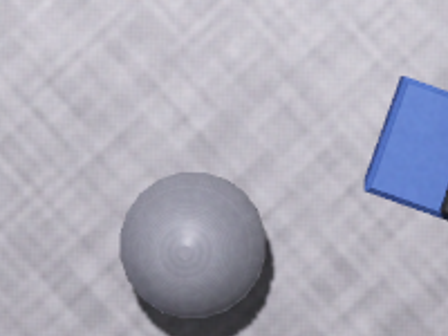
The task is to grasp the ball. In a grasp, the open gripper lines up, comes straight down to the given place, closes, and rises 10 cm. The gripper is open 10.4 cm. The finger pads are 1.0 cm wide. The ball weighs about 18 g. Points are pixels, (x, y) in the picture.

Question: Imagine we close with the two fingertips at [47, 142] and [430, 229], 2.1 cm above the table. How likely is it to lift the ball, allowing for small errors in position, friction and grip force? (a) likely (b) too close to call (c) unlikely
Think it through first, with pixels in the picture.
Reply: Way in: clear.
The fingers overlap it by 1.3 cm from their tips.
They only catch its edge, so the first finger pushes it aside.
Answer: c
